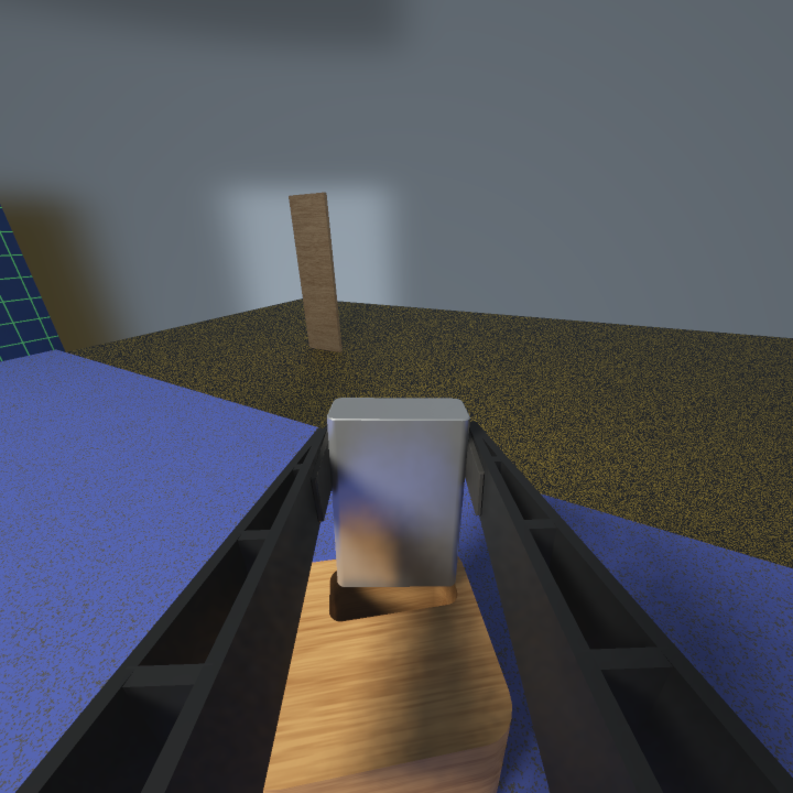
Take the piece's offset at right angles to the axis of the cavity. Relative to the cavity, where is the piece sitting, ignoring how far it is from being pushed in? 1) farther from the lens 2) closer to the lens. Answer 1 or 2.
1
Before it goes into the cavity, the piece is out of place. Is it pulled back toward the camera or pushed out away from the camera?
Pushed out
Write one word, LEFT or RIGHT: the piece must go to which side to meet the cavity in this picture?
LEFT
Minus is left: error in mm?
2.2 mm
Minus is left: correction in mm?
-2.2 mm
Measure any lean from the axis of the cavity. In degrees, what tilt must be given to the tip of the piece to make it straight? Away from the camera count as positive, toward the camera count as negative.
+4°
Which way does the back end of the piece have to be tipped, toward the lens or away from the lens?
Toward the lens
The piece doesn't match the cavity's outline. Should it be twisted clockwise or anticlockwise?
anticlockwise
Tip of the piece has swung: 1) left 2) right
1
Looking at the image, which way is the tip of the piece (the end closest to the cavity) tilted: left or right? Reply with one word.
left
